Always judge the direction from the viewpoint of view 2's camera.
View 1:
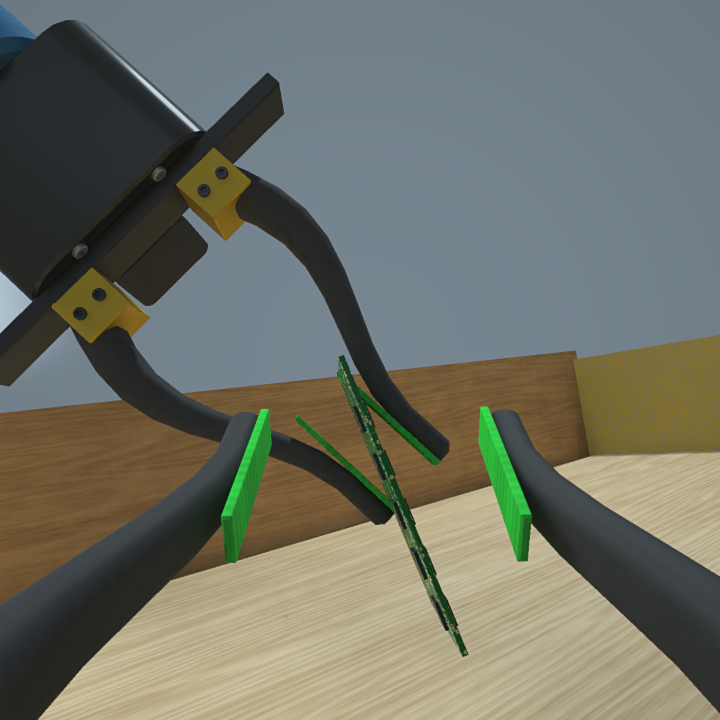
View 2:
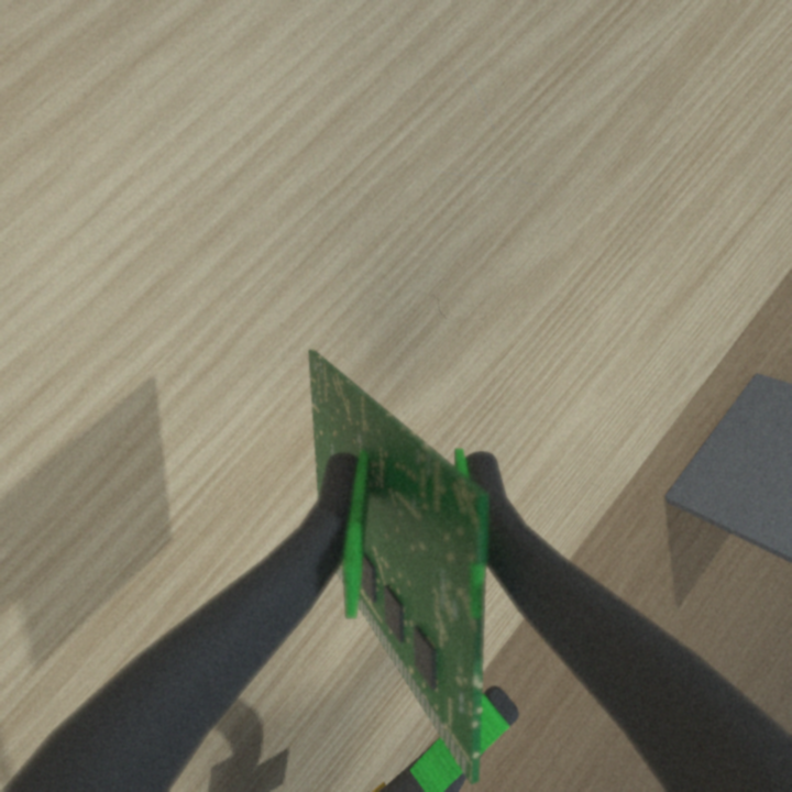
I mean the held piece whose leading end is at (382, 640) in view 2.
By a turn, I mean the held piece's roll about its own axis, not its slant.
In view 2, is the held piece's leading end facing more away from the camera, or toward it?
Away
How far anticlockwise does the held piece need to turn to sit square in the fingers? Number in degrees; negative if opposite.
-25
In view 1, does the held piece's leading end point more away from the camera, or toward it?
Toward
